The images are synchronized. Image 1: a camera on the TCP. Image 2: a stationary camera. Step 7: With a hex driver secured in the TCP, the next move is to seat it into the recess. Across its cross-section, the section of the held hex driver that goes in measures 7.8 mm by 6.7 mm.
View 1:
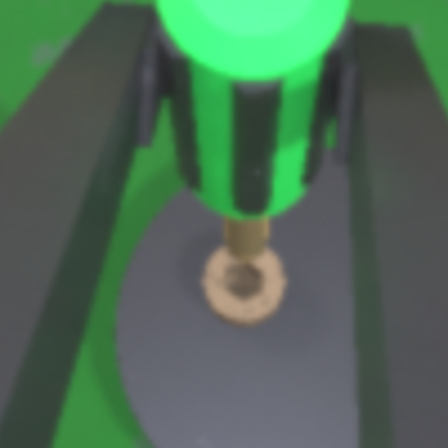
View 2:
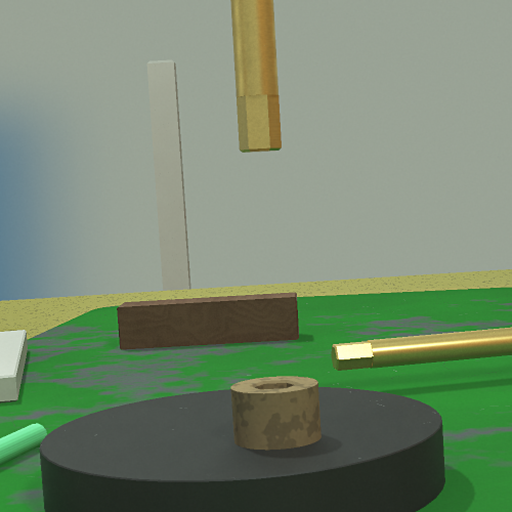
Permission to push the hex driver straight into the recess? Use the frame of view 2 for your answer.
Yes. It's lined up and straight, so push it straight in.
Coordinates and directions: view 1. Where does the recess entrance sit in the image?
(244, 280)
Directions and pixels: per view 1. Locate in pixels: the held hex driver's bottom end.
(245, 243)
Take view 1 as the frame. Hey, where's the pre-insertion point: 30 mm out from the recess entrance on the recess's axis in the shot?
(245, 254)
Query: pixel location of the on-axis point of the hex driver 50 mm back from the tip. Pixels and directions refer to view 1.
(247, 184)
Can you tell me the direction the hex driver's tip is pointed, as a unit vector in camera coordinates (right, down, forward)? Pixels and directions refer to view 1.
[-0.02, 0.29, 0.96]
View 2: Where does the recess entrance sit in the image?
(274, 384)
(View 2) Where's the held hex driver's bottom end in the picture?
(260, 151)
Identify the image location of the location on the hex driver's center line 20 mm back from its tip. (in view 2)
(254, 40)
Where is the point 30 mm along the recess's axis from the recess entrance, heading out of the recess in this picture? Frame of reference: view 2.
(264, 223)
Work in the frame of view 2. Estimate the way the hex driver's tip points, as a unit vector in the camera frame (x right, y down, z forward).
[0.06, 0.99, 0.09]
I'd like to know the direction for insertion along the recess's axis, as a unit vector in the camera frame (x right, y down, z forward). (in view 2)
[0.06, 0.99, 0.09]
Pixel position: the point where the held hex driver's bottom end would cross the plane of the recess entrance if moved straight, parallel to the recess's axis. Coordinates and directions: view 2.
(275, 384)
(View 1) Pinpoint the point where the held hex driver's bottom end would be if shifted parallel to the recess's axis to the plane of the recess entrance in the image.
(244, 282)
